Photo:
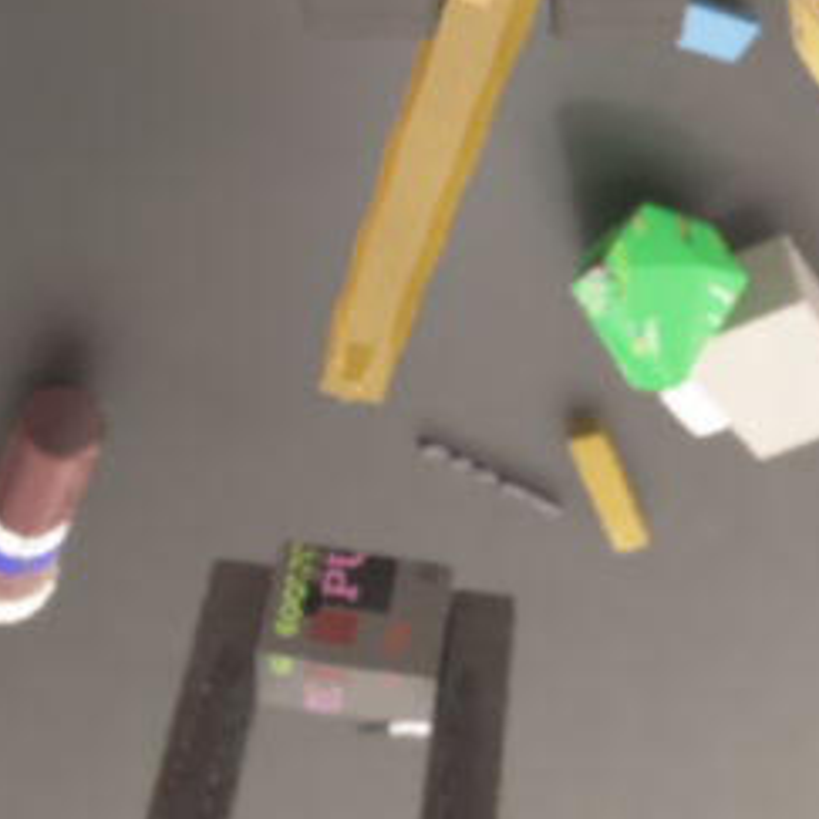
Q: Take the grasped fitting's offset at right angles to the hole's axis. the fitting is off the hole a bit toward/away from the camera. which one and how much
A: toward, 4.6 mm

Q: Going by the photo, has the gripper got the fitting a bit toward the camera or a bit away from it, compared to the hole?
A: A bit toward the camera, 4.6 mm.

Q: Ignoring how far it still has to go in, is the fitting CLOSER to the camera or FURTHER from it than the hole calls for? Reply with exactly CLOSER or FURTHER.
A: CLOSER

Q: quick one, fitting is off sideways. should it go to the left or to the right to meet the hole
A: to the left

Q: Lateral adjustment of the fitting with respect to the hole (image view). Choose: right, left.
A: Left

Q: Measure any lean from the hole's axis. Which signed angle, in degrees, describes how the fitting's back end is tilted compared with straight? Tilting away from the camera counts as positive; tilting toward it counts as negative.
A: -2°

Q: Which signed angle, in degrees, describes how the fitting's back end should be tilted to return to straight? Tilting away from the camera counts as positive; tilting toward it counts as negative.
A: +2°

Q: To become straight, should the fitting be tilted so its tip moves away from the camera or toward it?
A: It should be tilted so its tip moves toward the camera.

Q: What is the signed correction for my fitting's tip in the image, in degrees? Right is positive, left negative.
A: 8°
